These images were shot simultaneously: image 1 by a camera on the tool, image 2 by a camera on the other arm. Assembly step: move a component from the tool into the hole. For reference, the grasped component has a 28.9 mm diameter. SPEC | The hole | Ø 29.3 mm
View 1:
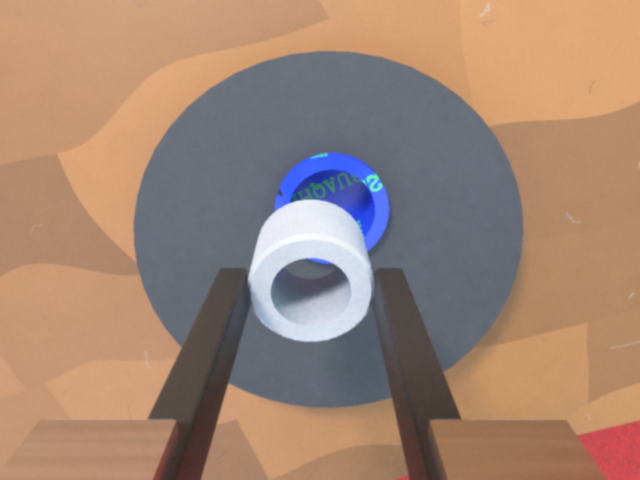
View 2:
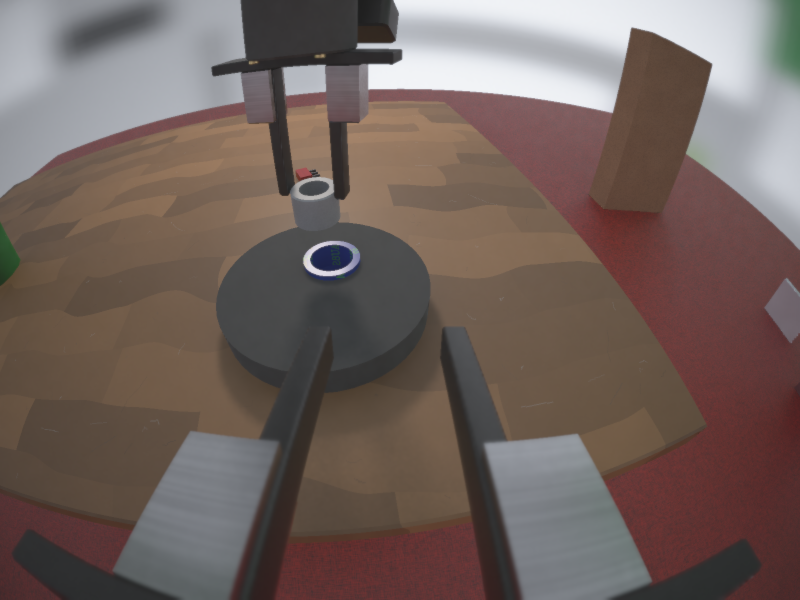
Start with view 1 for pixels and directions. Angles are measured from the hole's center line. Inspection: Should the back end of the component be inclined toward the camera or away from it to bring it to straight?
The back end should be inclined 3° toward the camera.
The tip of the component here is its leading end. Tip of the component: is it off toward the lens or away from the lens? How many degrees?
Toward the lens, 3°
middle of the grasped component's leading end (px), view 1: [310, 249]
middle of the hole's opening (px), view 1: [331, 212]
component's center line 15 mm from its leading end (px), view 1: [311, 278]
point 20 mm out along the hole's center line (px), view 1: [333, 234]
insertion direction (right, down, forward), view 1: [0.00, -0.39, 0.92]
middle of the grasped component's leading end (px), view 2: [317, 217]
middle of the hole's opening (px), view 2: [331, 257]
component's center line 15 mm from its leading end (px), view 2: [315, 196]
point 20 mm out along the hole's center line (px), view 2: [328, 232]
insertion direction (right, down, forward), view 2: [-0.02, 0.71, 0.71]
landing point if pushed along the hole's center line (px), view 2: [322, 256]
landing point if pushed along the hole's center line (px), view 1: [312, 212]
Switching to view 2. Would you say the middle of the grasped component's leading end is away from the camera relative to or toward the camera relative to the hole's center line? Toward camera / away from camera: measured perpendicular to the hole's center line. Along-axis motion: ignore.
away
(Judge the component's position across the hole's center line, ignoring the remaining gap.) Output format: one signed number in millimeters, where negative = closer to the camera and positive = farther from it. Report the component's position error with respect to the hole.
3
